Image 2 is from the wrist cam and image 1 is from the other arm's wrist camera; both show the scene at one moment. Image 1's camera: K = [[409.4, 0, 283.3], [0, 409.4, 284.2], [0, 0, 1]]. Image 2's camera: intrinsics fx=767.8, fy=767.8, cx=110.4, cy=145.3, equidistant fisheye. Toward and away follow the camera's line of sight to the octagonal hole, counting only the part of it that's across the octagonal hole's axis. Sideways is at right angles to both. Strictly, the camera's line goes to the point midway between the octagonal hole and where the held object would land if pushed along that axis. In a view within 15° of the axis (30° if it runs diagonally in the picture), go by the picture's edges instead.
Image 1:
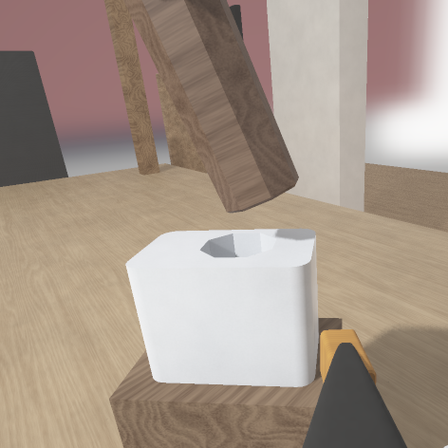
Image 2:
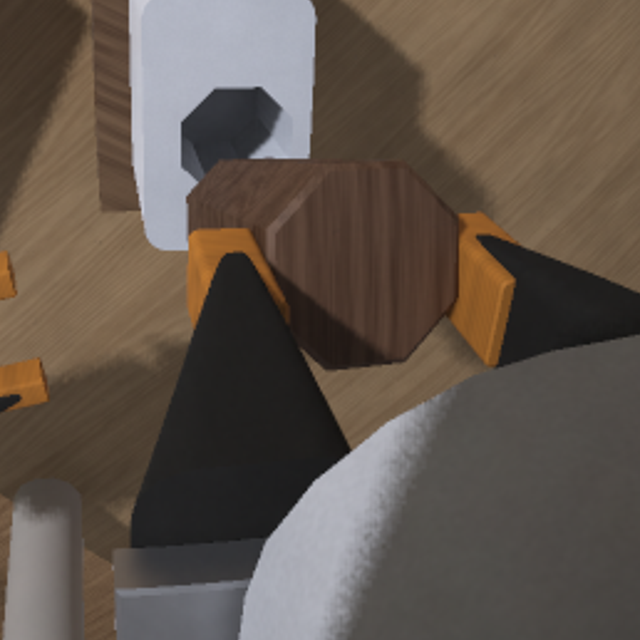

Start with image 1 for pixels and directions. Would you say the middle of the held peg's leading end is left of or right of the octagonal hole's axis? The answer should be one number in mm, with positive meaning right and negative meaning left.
14
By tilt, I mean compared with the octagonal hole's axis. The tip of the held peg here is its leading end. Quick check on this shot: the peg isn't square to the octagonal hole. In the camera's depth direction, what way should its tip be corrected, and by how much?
Away from the camera, 5°
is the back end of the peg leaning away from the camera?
yes
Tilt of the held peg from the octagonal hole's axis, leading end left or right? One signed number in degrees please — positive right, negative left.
20
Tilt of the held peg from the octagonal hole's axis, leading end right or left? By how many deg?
20° right
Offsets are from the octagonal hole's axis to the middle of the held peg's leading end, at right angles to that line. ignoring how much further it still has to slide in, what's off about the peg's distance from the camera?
it's too close
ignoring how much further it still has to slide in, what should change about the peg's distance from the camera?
make it farther
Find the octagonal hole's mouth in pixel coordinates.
[238, 244]
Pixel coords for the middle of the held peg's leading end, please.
[264, 196]
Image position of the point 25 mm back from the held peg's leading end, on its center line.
[240, 143]
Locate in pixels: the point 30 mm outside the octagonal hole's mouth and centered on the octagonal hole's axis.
[231, 182]
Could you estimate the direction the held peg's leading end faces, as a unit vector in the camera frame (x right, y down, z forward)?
[0.40, 0.85, 0.34]
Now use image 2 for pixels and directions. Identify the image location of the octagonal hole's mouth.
[237, 142]
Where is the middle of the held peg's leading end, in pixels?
[244, 217]
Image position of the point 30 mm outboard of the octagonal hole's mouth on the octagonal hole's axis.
[258, 178]
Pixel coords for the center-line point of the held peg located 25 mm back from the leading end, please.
[263, 225]
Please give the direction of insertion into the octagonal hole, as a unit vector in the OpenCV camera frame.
[-0.04, -0.33, 0.94]
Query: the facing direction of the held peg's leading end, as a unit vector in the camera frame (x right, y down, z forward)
[-0.03, 0.01, 1.00]
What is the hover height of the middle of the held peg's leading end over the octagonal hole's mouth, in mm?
23
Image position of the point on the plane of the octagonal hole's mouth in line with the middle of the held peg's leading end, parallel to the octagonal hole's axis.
[230, 186]
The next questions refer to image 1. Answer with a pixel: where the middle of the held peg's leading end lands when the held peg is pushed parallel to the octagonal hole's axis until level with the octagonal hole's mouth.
[268, 245]
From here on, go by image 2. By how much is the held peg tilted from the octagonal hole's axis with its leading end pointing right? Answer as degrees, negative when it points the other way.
-9
